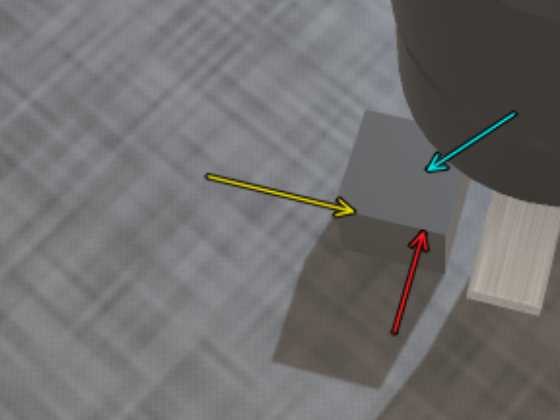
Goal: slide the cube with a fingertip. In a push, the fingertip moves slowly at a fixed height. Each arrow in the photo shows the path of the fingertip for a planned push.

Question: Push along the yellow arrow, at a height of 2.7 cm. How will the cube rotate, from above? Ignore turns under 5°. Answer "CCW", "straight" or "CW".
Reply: CCW
